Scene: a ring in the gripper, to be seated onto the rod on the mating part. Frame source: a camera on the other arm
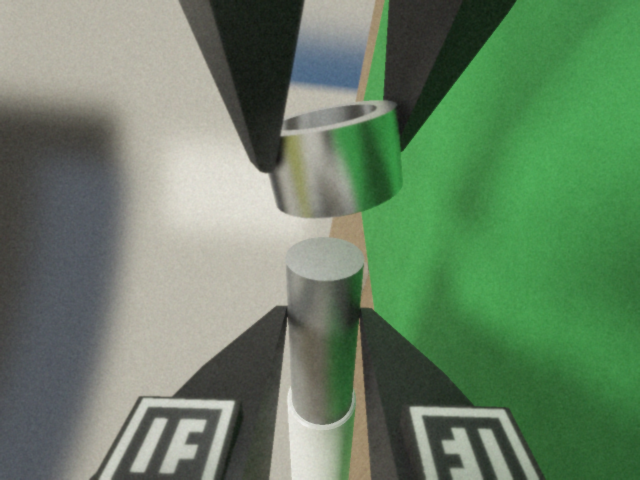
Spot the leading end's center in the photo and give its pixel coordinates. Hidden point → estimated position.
[337, 190]
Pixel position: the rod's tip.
[324, 256]
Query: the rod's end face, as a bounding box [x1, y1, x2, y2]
[285, 237, 364, 280]
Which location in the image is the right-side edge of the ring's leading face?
[402, 180]
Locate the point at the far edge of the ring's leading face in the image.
[338, 171]
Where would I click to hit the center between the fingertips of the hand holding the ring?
[332, 160]
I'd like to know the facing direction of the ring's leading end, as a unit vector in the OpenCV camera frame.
[0.18, 0.87, 0.45]
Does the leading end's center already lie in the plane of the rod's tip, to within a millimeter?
No
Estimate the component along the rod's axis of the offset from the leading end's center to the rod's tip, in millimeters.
20.6 mm
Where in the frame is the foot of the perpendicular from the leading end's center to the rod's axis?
[326, 186]
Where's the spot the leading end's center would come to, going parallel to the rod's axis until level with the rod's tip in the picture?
[335, 261]
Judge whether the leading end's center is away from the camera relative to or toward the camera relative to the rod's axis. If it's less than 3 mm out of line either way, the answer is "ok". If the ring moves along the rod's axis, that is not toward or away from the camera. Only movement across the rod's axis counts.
ok
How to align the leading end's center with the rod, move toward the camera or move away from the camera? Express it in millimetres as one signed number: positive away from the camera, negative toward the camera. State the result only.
2.3
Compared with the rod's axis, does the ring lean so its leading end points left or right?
Right
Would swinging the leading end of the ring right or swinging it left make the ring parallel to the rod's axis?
Left
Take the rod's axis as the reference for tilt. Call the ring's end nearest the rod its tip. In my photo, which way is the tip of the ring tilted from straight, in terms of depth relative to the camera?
Toward the camera
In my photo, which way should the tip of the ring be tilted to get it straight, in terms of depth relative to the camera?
Away from the camera
